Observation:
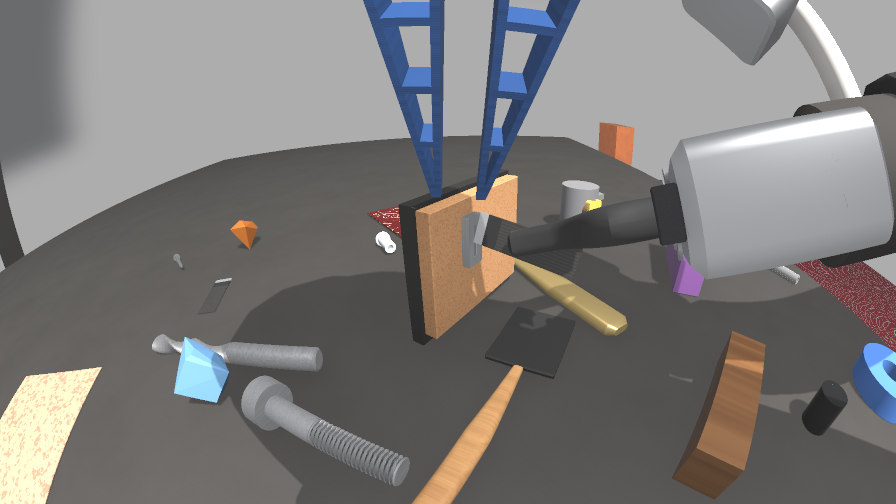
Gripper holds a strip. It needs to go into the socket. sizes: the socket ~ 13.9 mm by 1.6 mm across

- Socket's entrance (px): x=475, y=240
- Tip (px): x=477, y=227
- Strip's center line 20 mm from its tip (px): x=520, y=242
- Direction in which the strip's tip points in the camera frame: [-0.80, -0.33, 0.50]
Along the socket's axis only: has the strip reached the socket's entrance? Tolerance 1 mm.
Yes
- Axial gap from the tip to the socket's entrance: 0.9 mm
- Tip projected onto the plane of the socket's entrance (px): x=475, y=226
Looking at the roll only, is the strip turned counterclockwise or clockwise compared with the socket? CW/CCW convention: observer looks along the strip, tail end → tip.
Clockwise
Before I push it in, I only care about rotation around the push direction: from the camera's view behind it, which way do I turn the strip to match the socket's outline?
Counterclockwise
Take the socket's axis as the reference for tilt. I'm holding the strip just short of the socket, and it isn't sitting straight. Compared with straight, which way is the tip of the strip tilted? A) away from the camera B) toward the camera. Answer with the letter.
B
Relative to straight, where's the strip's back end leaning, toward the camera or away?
It's leaning away from the camera.
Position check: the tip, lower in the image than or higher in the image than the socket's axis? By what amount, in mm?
5.8 mm higher
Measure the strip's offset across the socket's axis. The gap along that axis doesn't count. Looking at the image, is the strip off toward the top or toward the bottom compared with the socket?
It's off toward the top of the image.
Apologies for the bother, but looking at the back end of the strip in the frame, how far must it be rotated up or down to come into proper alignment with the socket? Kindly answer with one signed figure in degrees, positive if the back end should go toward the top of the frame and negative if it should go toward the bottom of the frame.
+6°
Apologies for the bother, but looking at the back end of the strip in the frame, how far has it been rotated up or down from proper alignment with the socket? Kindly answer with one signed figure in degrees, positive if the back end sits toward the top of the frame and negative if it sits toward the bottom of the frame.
-6°
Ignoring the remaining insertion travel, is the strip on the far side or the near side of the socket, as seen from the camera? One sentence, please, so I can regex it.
It is on the near side.
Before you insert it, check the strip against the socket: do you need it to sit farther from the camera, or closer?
Farther
